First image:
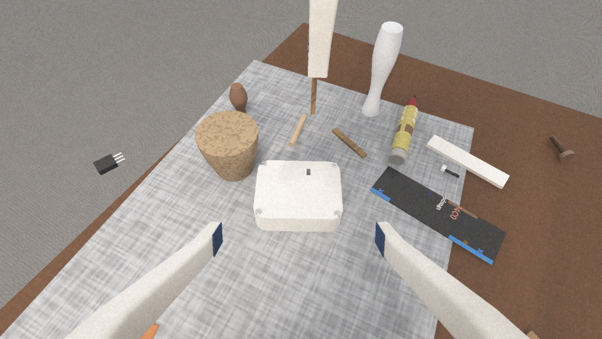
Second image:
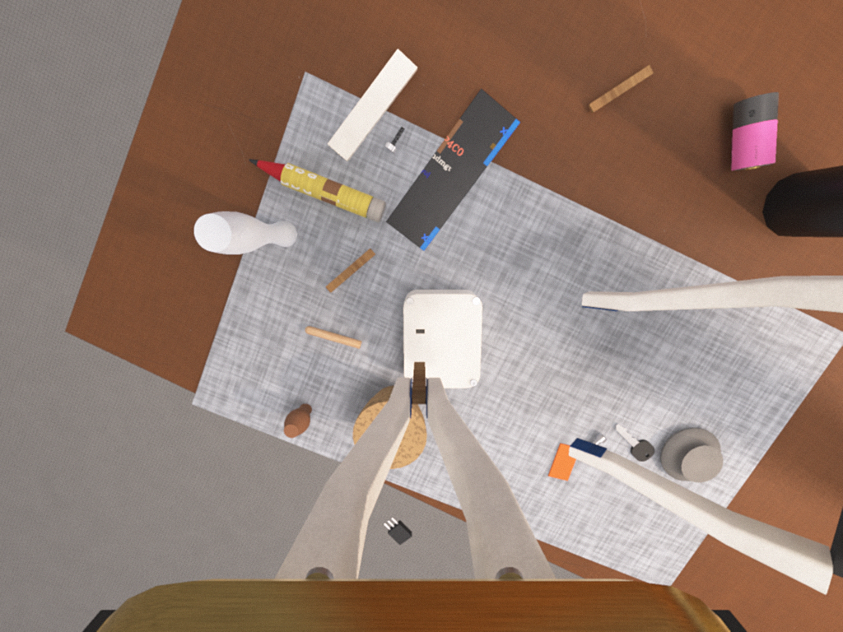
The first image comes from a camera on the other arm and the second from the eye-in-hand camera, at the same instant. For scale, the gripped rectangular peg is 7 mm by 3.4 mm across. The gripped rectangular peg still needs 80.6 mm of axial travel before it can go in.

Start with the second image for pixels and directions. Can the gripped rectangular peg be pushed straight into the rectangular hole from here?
Yes. It's lined up and straight, so push it straight in.
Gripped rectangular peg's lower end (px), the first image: [312, 111]
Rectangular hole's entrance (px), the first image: [308, 171]
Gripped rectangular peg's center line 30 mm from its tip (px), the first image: [314, 80]
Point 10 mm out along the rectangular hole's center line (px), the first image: [309, 165]
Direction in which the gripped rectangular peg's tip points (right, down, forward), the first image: [-0.01, 0.59, 0.81]
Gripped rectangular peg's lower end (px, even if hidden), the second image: [419, 363]
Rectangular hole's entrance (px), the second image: [420, 331]
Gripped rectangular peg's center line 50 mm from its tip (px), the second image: [418, 399]
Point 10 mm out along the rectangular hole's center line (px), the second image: [420, 334]
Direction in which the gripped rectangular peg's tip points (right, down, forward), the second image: [0.00, -0.22, 0.98]
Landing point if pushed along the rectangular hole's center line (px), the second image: [420, 331]
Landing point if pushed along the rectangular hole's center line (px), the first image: [308, 171]
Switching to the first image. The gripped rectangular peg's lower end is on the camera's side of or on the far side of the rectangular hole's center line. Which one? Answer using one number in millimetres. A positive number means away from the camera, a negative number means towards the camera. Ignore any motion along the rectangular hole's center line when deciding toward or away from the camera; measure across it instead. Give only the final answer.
0
